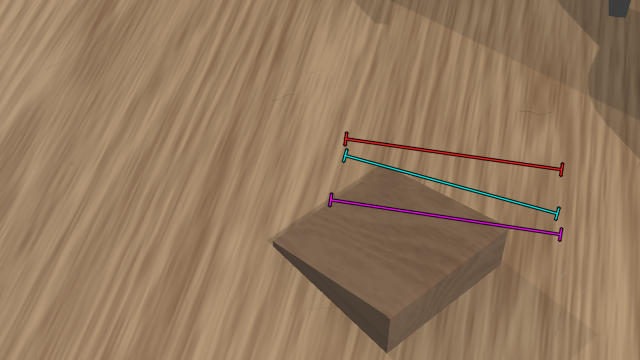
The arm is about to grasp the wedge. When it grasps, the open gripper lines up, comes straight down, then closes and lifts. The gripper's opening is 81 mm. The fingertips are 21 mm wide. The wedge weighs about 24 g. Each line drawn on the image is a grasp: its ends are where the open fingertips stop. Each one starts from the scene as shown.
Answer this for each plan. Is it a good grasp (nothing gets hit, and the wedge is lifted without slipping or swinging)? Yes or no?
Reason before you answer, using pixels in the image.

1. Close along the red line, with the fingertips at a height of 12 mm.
Open fingertips: (345, 138) and (561, 169)
Way in: clear.
Between the pads: nothing. They close 5 mm short of it.
Answer: No

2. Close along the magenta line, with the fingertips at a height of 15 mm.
Open fingertips: (330, 199) and (560, 234)
Way in: clear.
The fingers overlap it by 6 mm from their tips.
They meet a corner or a slope.
That's too steep for friction to hold.
Answer: No
